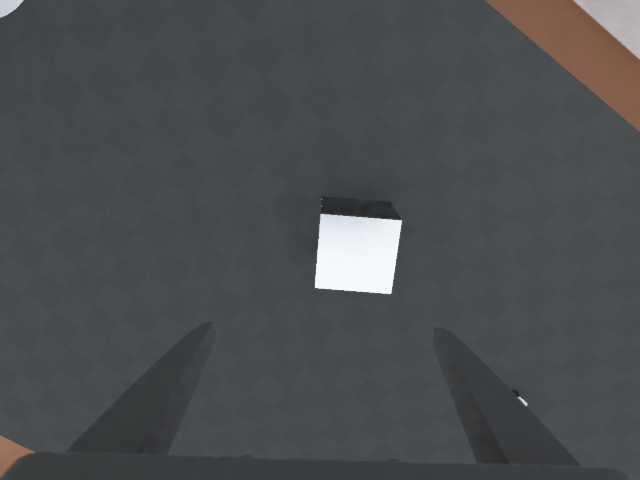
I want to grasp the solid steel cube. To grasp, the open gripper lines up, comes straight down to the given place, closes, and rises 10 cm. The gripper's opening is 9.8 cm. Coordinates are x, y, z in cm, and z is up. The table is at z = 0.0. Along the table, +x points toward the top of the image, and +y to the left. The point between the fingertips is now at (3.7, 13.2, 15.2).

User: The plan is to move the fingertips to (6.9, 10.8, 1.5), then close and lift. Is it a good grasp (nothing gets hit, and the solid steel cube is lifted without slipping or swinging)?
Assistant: No
